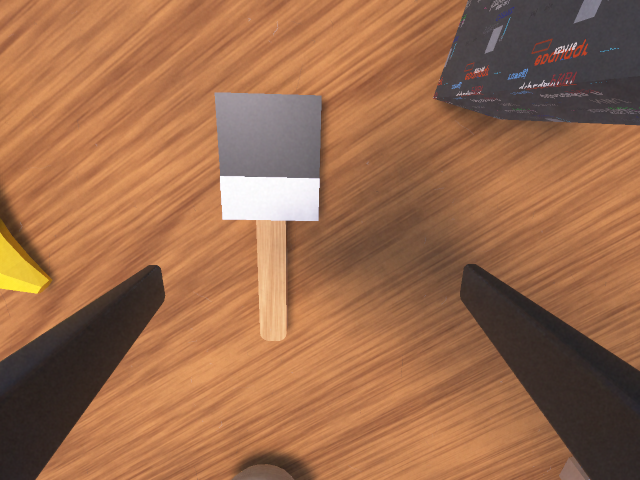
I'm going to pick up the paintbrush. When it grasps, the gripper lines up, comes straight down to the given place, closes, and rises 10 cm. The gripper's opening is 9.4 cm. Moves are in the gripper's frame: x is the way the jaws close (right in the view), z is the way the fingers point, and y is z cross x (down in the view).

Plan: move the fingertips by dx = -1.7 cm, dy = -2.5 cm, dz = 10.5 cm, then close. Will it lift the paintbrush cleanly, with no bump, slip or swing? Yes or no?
No

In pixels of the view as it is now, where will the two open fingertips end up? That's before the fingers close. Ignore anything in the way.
(199, 159) and (365, 159)

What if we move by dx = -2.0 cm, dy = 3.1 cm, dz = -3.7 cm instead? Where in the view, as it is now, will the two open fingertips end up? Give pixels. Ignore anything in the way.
(36, 467) and (421, 462)

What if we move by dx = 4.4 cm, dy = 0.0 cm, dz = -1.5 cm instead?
(304, 305) and (638, 303)

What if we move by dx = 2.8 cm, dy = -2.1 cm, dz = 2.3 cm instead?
(260, 198) and (522, 198)

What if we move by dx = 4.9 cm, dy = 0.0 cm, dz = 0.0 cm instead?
(320, 281) and (614, 280)
